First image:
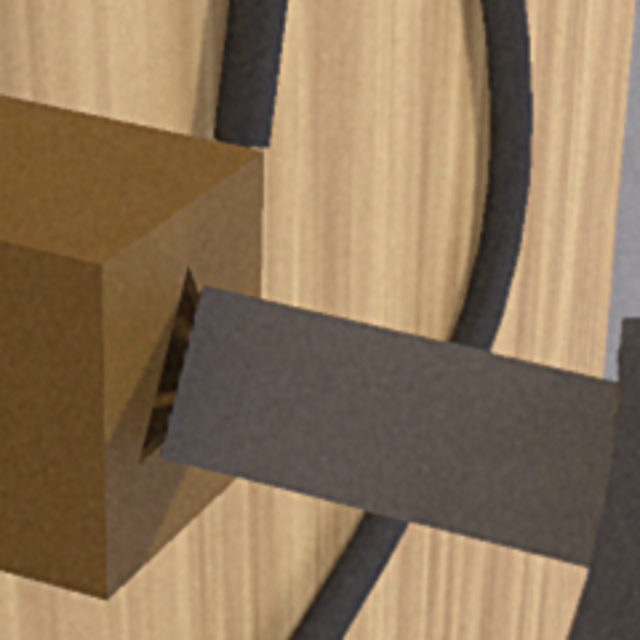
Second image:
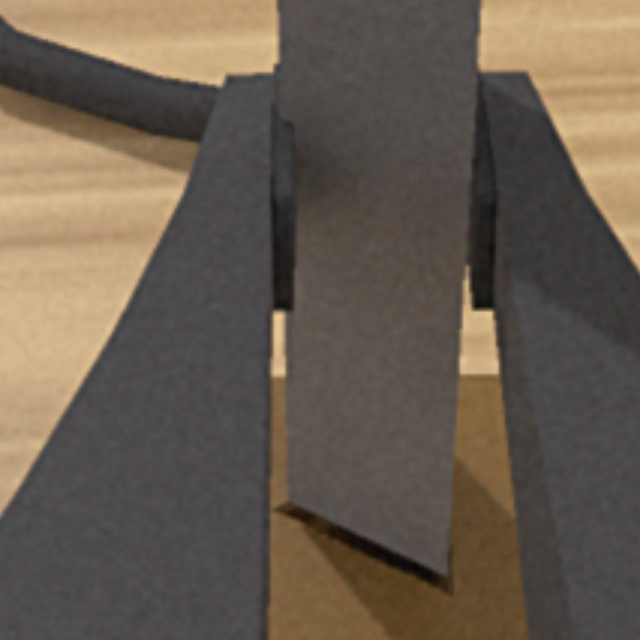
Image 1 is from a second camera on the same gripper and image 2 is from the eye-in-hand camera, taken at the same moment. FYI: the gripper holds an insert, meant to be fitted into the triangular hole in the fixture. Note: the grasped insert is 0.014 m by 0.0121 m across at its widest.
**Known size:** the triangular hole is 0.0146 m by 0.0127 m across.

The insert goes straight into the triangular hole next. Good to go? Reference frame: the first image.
Yes. It's lined up and straight, so slide it straight in.
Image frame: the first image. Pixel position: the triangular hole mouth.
(187, 371)
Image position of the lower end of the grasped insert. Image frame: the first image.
(200, 376)
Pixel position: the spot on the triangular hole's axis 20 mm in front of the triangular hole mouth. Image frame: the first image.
(416, 428)
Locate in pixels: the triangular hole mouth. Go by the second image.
(389, 509)
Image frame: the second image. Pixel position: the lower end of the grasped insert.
(391, 502)
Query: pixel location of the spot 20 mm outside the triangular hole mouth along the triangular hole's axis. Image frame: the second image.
(394, 352)
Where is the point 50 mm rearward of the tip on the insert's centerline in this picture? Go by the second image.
(405, 49)
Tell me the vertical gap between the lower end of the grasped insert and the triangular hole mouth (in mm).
1.2 mm
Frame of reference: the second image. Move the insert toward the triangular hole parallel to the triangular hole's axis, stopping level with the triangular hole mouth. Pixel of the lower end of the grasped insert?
(390, 510)
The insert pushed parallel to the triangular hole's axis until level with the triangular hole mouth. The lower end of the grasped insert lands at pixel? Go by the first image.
(187, 372)
